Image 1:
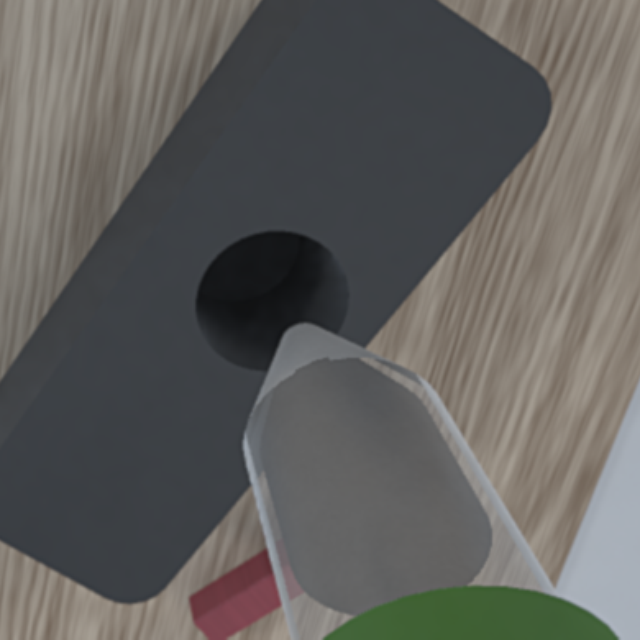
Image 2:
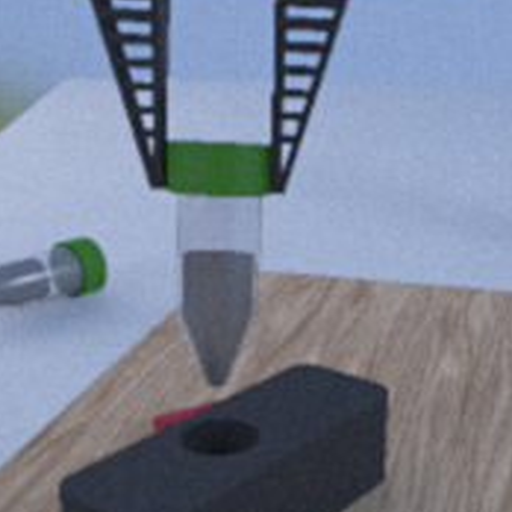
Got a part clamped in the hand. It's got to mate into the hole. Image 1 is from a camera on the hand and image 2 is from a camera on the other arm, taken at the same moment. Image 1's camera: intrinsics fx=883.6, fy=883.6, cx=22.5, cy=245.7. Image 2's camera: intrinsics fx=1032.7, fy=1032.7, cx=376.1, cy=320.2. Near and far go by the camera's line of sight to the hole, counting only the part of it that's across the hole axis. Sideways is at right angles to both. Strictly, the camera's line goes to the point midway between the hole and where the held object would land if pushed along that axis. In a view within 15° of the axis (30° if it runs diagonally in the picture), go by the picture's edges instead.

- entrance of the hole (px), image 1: [271, 302]
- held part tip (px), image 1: [303, 341]
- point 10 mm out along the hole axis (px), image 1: [286, 326]
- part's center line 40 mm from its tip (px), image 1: [387, 545]
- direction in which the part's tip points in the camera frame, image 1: [0.05, -0.46, 0.89]
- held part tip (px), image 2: [216, 386]
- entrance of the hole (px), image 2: [220, 436]
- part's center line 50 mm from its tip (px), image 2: [218, 222]
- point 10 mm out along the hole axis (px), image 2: [219, 407]
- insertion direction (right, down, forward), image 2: [-0.03, 0.94, 0.34]
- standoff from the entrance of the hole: 17.5 mm
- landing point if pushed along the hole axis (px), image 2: [217, 438]
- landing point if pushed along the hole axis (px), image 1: [276, 297]
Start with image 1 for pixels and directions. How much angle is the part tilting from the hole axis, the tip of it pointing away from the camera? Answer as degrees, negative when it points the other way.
-7
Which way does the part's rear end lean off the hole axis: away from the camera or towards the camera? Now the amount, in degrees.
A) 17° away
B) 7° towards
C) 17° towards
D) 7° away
D
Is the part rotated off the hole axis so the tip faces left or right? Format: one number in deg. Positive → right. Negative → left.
5
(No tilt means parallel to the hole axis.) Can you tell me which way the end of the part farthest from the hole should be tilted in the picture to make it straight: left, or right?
Right
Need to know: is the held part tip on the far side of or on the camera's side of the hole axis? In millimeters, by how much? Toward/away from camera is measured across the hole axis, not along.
camera's side, 0.4 mm
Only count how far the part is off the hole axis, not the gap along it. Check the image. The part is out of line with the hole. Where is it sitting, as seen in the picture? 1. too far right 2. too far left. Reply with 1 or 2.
1
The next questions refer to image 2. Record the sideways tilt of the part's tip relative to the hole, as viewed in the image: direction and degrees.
Left, 2°
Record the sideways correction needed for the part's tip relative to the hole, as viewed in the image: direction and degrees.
Right, 2°
